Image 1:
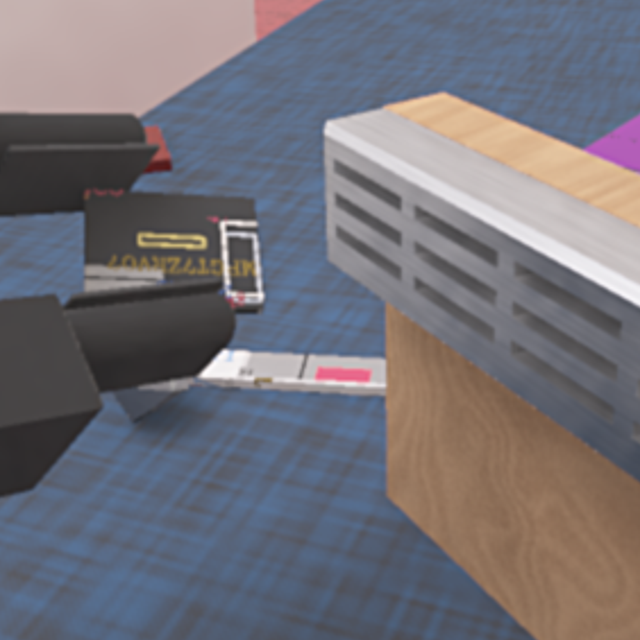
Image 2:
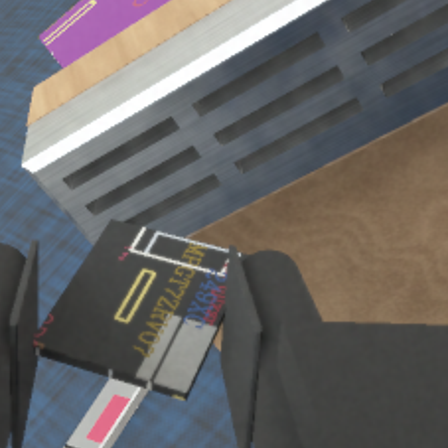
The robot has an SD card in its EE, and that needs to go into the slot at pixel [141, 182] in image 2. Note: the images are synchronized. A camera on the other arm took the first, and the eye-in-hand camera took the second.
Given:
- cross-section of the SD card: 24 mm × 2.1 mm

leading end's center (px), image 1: (258, 254)
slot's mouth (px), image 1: (366, 218)
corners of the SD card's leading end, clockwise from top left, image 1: (254, 197), (265, 309), (262, 314), (252, 203)
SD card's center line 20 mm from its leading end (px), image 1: (150, 250)
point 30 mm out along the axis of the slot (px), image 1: (234, 253)
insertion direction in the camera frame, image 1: [0.89, -0.24, 0.38]
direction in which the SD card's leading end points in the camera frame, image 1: [0.98, 0.04, 0.21]
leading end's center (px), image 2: (179, 240)
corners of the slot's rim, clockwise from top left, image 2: (84, 205), (192, 145), (202, 157), (94, 216)
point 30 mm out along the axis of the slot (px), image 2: (139, 283)
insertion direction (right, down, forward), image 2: [0.05, -0.67, 0.74]
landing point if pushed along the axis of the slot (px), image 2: (176, 141)
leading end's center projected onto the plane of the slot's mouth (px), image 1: (395, 217)

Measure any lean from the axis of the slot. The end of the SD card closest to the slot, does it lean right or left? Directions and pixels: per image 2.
It leans right.

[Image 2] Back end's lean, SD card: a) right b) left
b

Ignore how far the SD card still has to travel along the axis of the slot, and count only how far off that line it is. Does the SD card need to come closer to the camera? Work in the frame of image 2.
No.

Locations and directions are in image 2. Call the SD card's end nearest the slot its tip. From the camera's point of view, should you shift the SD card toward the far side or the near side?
The far side

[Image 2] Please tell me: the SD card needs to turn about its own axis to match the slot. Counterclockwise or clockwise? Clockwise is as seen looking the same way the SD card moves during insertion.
counterclockwise
